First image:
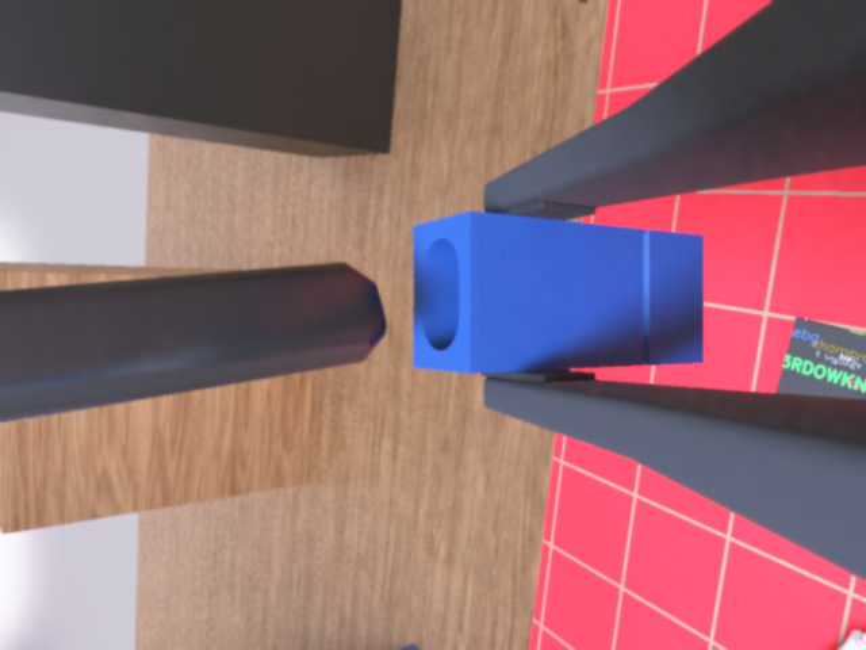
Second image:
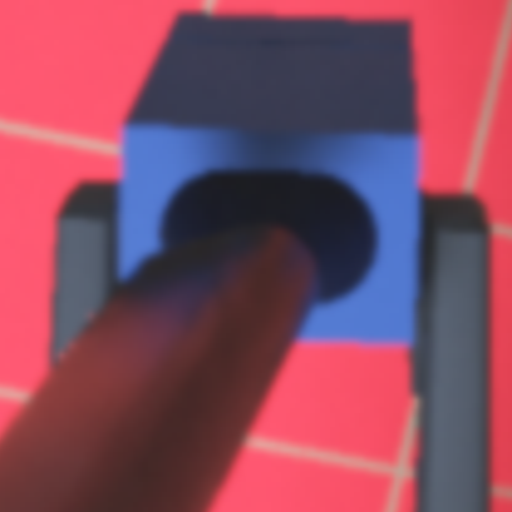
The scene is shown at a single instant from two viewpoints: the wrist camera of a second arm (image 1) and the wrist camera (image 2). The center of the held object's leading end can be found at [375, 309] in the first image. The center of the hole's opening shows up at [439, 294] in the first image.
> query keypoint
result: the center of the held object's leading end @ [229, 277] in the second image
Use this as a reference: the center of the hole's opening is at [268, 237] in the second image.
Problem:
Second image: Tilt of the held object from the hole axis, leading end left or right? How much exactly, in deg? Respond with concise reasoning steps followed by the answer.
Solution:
Leading end at [229, 277]
30 mm back along its center line: [139, 416]
If it were straight, that would be at [198, 416]
The difference has a component of 58.1 px left
At about 16.01 px/mm, that's 58.1 / 16.01 = 3.6 mm
Its rear end leans asin(3.6 / 30) = 7° that way, so its leading end points right
So: Right, 7 degrees
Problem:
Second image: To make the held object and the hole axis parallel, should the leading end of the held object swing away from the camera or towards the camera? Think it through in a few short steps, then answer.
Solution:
Leading end at [229, 277]
30 mm back along its center line: [139, 416]
If it were straight, that would be at [198, 416]
The difference has a component of 13.1 px away from the camera
At about 15.05 px/mm, that's 13.1 / 15.05 = 0.9 mm
Its rear end leans asin(0.9 / 30) = 2° that way, so its leading end points towards the camera
So: Away
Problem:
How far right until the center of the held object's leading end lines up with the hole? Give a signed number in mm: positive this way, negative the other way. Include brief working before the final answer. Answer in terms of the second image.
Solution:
Leading end at [229, 277], hole at [268, 237]
Gap along the axis ≈ 11.2 mm
Pushed straight in, it lands at [238, 237]
Its miss has a component of 29.7 px left
Scale that way ≈ 12.5 px/mm
Offset = 29.7 / 12.5 = 2.4 mm
So: 2.4
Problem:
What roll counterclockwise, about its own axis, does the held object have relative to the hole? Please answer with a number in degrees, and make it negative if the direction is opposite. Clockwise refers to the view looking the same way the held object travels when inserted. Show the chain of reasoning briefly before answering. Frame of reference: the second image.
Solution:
Across its leading end, its midline runs from [218, 245] to [240, 309]
Matched to the hole, that would run from [230, 244] to [229, 310]
So it's rolled about 20° counterclockwise
So: 20
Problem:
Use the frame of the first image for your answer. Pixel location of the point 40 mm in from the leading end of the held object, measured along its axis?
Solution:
[73, 346]
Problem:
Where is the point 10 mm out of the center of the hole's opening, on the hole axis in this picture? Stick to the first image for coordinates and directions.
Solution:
[382, 293]
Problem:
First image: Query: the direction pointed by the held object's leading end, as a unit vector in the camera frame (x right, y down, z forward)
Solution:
[0.85, -0.12, 0.51]
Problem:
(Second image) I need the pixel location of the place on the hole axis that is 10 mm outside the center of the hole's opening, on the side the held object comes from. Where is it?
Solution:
[262, 273]
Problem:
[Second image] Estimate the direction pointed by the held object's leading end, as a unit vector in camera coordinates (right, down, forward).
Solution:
[0.12, -0.33, 0.94]
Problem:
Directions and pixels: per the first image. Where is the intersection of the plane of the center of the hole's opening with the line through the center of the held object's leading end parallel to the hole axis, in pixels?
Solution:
[439, 310]
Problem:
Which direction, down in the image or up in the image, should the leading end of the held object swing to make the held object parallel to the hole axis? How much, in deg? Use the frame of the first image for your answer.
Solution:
Down, 7 degrees
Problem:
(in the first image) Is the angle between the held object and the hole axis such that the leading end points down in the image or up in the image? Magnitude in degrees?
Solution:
Up, 7 degrees
